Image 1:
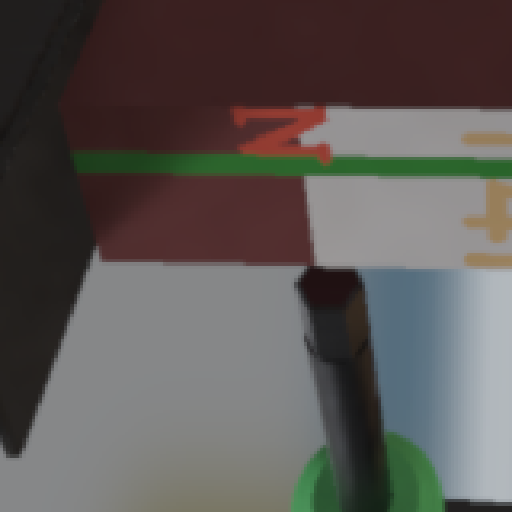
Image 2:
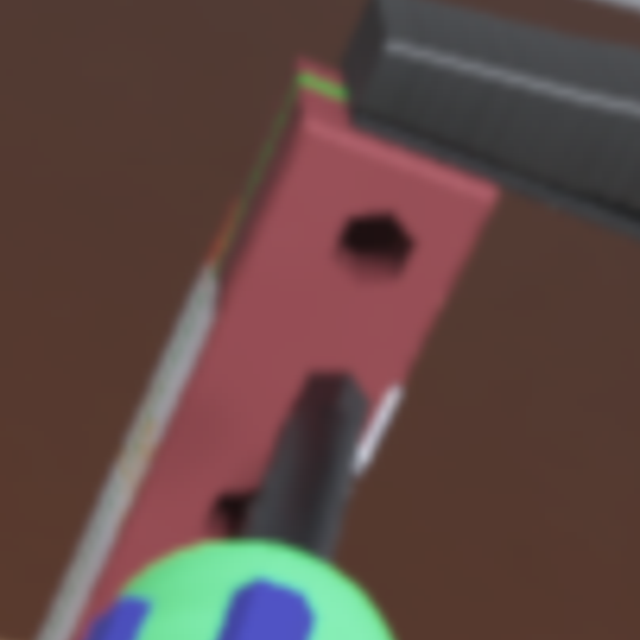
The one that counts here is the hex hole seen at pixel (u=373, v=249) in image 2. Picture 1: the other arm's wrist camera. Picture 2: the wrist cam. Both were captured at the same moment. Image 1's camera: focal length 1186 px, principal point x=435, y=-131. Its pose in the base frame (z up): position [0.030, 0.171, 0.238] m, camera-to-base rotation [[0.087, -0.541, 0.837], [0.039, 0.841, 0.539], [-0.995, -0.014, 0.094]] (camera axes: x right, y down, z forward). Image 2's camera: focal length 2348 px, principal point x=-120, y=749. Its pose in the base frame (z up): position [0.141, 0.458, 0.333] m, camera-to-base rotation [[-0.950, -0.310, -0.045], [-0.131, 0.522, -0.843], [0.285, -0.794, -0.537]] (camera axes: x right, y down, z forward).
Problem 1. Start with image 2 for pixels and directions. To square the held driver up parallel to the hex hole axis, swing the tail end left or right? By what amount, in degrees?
right, 7°

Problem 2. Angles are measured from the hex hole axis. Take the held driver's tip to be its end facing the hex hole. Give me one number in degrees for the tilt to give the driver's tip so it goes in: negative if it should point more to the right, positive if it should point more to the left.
+7°

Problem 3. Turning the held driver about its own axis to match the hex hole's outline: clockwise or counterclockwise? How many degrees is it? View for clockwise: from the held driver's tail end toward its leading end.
counterclockwise, 2°

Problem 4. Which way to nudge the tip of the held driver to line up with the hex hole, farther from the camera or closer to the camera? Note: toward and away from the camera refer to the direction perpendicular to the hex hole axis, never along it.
closer

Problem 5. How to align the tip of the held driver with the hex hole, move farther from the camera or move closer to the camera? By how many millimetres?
closer, 9.2 mm

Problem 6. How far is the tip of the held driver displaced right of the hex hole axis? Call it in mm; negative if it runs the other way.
-5.0

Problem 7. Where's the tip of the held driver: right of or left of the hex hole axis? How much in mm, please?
left, 5.0 mm

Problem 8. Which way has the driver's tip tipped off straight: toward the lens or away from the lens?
Away from the lens, by 5°.
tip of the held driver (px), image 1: x=328, y=281
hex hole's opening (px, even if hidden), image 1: x=210, y=200
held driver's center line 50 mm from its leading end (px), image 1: x=363, y=486
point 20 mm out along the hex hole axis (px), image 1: x=235, y=333
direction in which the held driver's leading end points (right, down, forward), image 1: [-0.03, -0.75, -0.66]
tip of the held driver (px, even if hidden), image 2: x=331, y=403
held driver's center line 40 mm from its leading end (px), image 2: x=273, y=586
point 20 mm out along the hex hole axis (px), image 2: x=385, y=332
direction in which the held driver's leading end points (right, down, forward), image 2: [0.27, -0.45, 0.85]
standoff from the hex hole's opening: 10.8 mm
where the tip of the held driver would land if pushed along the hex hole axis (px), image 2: x=327, y=356
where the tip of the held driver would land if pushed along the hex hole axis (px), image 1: x=320, y=206

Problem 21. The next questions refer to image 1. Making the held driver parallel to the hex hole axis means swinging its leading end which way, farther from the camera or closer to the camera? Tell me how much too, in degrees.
farther, 8°
